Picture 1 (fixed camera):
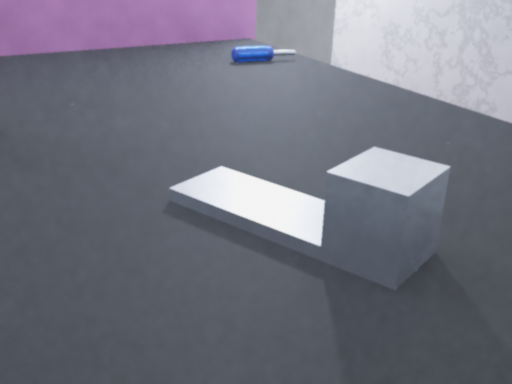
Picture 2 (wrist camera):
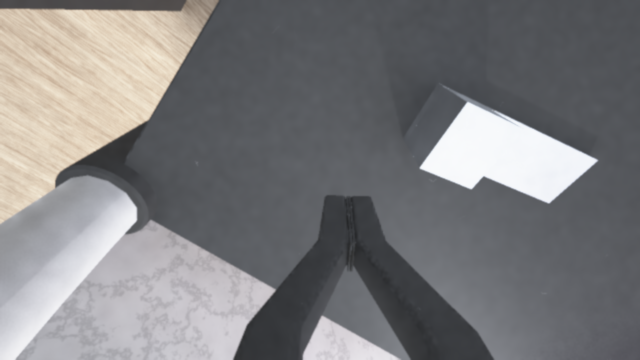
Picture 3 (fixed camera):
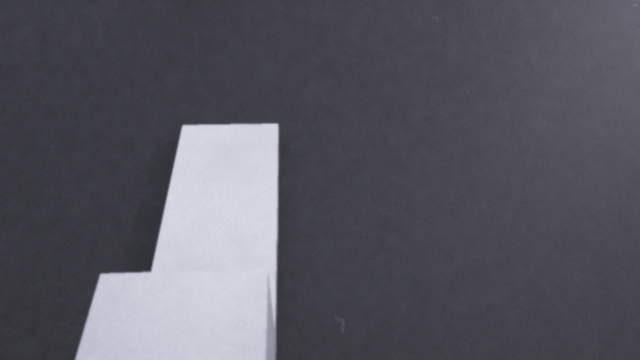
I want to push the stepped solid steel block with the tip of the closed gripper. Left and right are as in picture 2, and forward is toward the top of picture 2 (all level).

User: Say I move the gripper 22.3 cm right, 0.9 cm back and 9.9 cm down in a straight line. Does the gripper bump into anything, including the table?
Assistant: No
